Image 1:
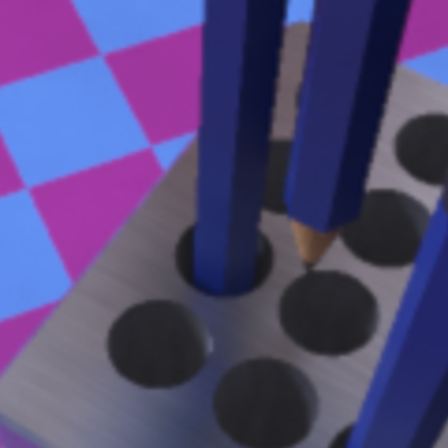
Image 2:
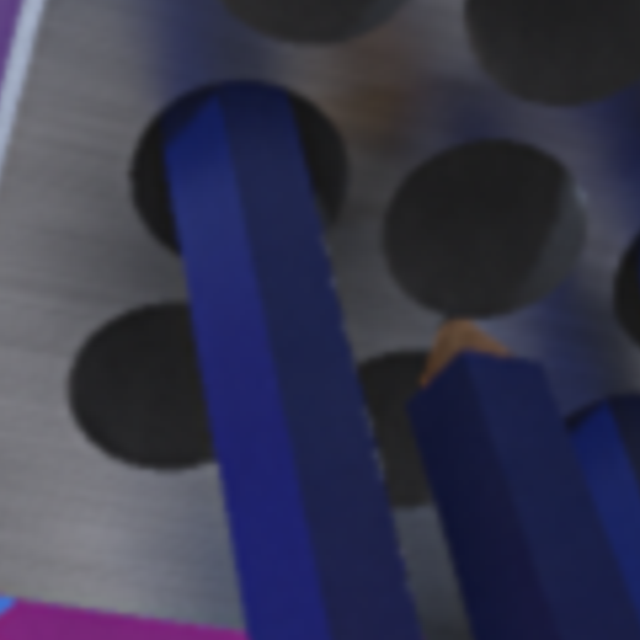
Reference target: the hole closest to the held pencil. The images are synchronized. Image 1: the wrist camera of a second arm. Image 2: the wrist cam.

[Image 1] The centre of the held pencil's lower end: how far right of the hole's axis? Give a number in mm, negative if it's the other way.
-4
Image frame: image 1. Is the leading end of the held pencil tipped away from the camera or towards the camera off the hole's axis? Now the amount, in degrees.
5.5° towards
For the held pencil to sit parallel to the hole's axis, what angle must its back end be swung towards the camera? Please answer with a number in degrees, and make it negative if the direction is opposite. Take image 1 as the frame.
5.5
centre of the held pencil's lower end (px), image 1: [308, 268]
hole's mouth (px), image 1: [328, 312]
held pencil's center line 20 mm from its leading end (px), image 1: [328, 166]
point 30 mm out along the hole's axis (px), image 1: [361, 185]
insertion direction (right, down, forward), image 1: [-0.02, 0.41, 0.91]
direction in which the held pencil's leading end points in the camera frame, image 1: [-0.03, 0.50, 0.87]
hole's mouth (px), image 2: [485, 231]
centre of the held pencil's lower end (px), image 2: [450, 316]
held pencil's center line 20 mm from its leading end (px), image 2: [501, 468]
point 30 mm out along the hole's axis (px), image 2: [569, 483]
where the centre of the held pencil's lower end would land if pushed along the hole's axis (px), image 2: [426, 237]
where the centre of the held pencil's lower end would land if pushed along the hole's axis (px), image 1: [300, 306]
